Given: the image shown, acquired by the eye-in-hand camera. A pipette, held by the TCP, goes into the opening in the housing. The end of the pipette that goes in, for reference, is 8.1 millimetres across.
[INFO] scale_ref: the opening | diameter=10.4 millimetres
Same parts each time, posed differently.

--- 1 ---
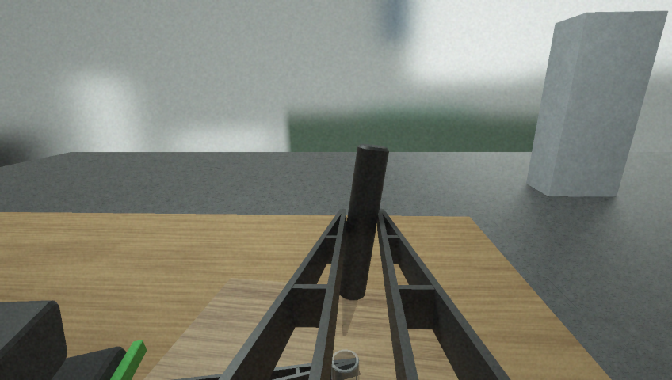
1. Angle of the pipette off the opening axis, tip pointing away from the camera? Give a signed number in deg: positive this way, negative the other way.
-4
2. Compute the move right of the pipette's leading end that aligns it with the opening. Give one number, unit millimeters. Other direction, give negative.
-0.1
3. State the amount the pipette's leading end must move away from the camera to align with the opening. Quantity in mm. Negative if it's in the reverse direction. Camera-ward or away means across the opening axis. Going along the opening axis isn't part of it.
-2.0
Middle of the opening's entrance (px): [344, 360]
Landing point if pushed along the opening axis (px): [345, 356]

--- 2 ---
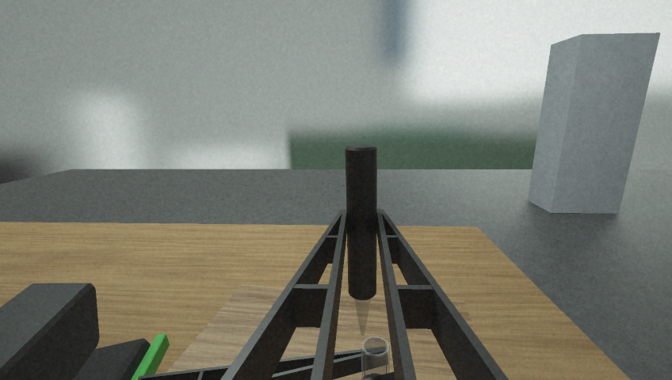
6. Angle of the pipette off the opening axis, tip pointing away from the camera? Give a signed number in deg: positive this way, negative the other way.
1
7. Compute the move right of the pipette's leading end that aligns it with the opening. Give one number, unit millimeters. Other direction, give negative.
5.8
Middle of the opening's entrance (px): [375, 345]
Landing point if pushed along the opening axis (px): [362, 345]
